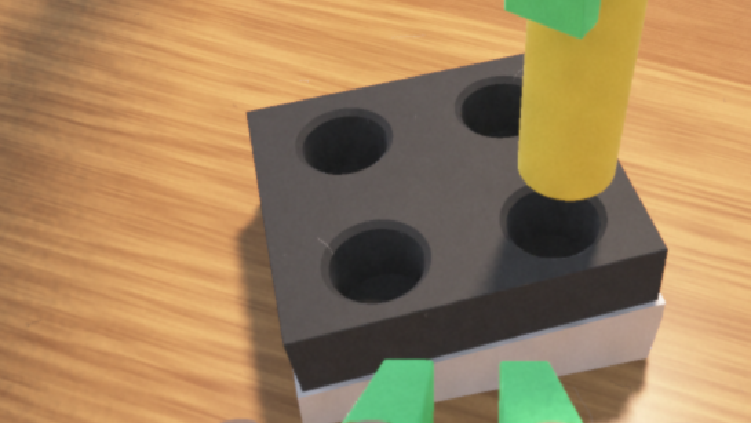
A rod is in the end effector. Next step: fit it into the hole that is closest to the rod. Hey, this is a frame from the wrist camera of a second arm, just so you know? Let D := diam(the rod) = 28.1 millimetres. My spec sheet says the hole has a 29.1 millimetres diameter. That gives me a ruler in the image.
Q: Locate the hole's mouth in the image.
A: (553, 218)
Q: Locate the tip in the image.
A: (565, 170)
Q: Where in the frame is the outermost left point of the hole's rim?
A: (506, 216)
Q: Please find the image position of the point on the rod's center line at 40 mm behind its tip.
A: (580, 55)
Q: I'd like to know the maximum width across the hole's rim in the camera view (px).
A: 95 px
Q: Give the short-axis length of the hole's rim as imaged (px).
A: 70 px
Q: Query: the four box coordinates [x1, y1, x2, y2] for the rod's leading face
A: [524, 142, 607, 199]
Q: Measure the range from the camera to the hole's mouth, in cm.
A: 25.8 cm
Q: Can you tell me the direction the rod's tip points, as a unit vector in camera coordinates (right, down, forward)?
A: [-0.02, 0.61, 0.79]
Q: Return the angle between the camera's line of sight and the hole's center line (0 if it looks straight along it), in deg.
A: 43 deg
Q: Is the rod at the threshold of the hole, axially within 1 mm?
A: No
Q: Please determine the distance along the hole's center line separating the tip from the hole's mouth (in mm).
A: 18.3 mm
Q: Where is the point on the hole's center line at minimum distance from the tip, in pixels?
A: (554, 174)
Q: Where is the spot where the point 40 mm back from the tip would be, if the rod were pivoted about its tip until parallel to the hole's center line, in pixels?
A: (571, 55)
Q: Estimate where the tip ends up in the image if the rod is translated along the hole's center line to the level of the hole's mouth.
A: (563, 213)
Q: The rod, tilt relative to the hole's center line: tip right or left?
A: Left
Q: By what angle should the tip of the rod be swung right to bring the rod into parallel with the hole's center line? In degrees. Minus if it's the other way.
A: 3
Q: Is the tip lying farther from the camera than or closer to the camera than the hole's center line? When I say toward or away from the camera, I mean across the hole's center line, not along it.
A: Farther
